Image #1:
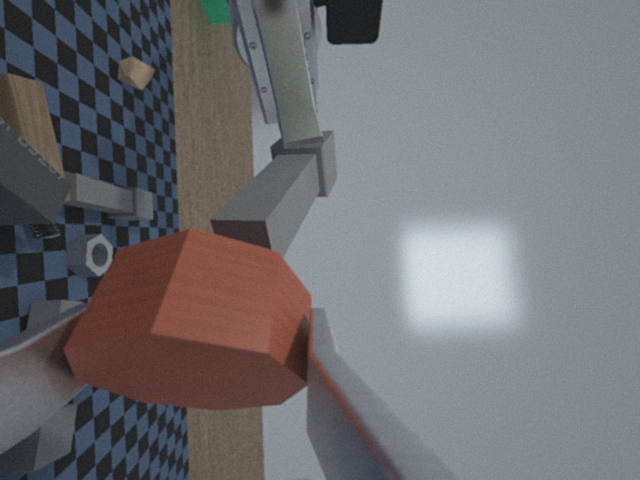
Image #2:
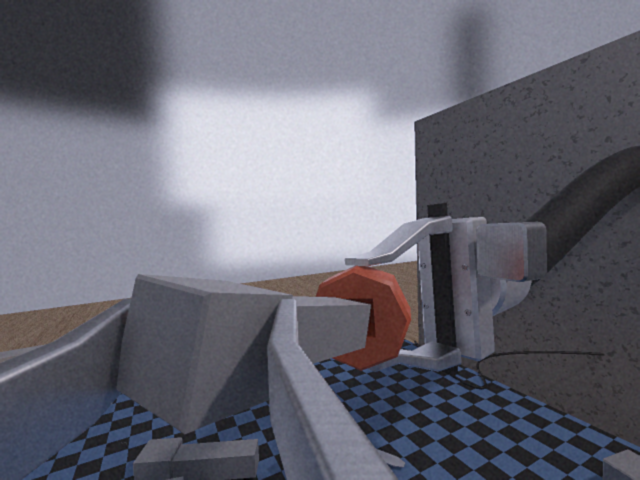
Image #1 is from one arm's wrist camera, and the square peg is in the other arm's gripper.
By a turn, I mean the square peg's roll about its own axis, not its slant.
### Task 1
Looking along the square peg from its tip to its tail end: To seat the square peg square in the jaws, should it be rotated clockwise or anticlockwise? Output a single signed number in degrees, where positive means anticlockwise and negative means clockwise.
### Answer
-10
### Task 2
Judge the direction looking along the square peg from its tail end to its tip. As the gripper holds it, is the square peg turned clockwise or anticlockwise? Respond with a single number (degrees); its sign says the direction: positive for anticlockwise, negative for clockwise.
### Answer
-10
